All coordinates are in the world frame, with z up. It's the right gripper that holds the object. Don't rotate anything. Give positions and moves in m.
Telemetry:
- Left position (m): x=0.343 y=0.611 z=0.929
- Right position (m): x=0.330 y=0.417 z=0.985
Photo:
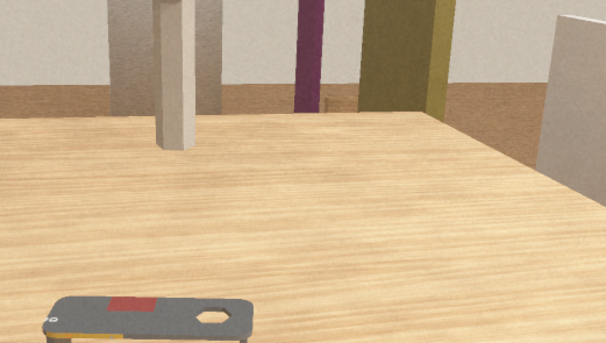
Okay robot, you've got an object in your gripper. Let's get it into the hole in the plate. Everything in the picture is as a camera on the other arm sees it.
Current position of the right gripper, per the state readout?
x=0.330 y=0.417 z=0.985

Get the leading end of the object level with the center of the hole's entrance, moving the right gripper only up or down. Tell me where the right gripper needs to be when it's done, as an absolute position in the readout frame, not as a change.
x=0.330 y=0.417 z=0.913
